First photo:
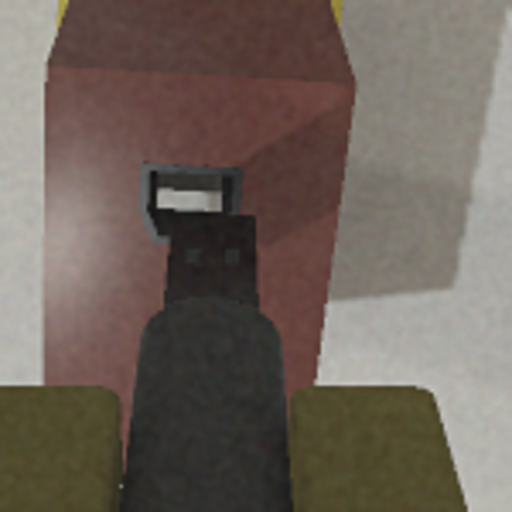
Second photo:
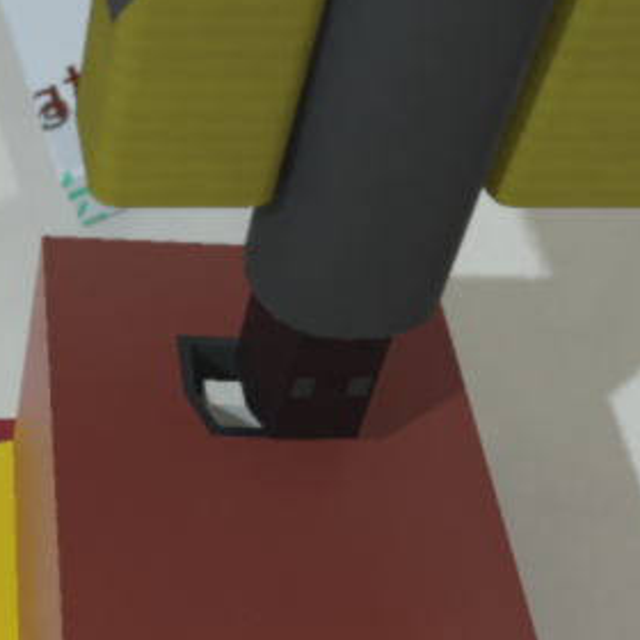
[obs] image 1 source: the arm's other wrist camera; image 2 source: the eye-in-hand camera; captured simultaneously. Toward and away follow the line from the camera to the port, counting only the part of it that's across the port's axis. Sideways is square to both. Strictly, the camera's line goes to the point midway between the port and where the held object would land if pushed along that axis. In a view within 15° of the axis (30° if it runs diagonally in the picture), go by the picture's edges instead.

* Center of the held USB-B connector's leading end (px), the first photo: (213, 244)
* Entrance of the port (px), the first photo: (189, 205)
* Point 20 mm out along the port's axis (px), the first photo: (185, 374)
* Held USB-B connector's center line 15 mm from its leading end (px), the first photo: (210, 376)
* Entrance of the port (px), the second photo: (254, 386)
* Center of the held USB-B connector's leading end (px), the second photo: (302, 399)
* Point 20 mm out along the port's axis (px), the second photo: (317, 171)
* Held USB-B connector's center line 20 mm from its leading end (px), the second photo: (367, 185)
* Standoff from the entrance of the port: 2.0 mm
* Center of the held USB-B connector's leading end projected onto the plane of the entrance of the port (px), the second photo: (296, 418)
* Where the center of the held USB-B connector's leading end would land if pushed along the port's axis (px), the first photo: (213, 230)
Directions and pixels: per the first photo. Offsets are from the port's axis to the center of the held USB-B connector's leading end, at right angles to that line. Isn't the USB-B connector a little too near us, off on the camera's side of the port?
No
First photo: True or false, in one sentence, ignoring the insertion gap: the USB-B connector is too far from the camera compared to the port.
True, it is too far from the camera.
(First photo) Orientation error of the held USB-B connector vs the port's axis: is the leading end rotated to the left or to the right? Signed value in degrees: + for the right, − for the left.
2
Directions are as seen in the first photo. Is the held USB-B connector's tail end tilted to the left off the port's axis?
Yes
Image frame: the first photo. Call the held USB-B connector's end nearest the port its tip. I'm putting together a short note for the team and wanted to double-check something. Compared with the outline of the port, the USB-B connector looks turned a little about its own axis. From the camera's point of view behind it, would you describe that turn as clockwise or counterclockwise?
Counterclockwise
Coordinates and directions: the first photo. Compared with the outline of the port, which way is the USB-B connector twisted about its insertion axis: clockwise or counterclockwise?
It's twisted counterclockwise.
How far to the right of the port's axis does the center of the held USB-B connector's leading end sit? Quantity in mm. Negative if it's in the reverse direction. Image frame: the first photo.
2.4
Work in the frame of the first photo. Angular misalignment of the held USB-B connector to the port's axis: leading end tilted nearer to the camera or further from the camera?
Nearer
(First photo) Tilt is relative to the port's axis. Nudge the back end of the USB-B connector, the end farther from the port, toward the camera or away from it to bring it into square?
Toward the camera
